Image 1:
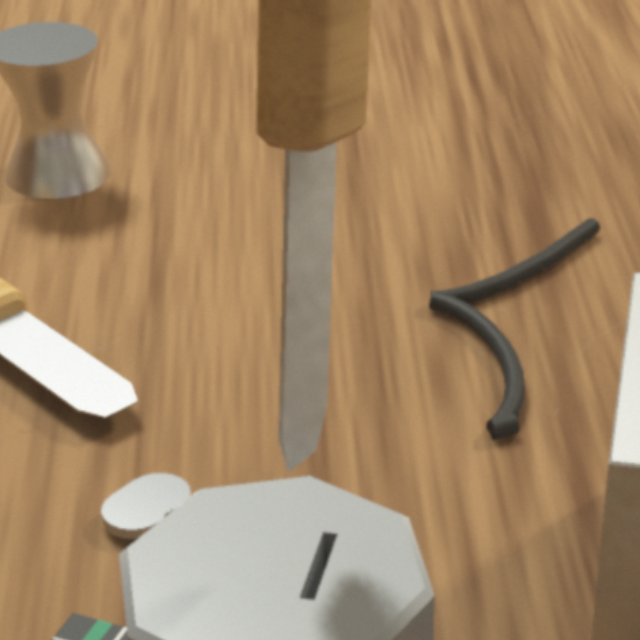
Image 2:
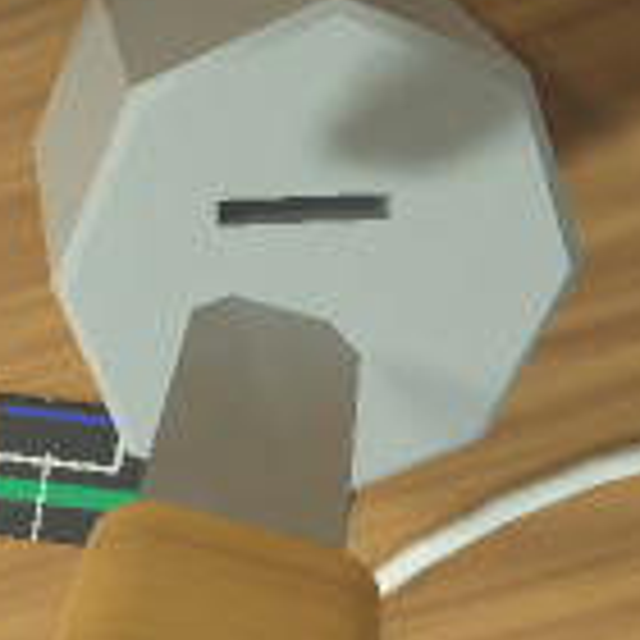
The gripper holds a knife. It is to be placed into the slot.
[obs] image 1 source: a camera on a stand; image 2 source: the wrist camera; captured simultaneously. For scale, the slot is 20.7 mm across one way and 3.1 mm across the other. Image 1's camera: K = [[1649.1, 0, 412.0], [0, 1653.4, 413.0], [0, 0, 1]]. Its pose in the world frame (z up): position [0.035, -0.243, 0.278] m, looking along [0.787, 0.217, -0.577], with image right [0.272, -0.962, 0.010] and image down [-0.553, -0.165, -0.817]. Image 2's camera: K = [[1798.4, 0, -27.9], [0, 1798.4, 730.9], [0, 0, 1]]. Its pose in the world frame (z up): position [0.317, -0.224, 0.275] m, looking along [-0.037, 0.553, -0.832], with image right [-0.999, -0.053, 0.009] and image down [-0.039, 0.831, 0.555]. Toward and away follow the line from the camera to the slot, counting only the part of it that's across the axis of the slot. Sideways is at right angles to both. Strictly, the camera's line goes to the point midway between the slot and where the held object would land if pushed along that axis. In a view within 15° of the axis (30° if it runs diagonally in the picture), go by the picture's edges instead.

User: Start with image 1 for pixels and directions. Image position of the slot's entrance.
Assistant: (318, 565)

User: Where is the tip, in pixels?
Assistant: (302, 460)

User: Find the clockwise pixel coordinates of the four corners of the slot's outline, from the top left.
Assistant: (323, 531), (337, 533), (314, 600), (298, 598)

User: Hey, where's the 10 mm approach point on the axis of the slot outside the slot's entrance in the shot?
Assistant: (317, 526)

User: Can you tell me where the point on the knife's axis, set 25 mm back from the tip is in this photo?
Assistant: (305, 340)

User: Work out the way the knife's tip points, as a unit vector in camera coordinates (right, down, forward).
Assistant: [-0.05, 0.92, 0.39]

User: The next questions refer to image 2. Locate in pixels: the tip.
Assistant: (279, 310)

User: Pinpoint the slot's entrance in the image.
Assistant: (303, 209)

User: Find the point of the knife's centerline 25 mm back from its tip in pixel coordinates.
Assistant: (263, 399)

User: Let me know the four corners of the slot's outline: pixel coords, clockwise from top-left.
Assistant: (217, 200), (392, 193), (389, 219), (216, 226)

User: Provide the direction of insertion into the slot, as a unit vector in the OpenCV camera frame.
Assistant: [-0.01, -0.55, 0.83]

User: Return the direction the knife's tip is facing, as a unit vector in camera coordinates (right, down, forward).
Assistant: [0.20, -0.55, 0.81]

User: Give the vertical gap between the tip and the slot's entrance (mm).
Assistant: 21

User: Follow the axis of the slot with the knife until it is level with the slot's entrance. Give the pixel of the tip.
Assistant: (253, 246)

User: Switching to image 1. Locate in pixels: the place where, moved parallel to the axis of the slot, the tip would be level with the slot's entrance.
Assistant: (305, 544)

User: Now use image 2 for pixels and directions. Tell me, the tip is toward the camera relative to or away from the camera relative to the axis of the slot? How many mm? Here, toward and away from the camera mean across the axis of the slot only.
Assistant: 1 mm away

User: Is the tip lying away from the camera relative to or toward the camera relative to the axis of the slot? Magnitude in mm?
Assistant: 1 mm away

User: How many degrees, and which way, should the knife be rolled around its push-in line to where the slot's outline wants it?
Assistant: 14° counterclockwise.

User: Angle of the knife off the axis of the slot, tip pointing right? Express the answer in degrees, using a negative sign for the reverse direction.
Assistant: 11
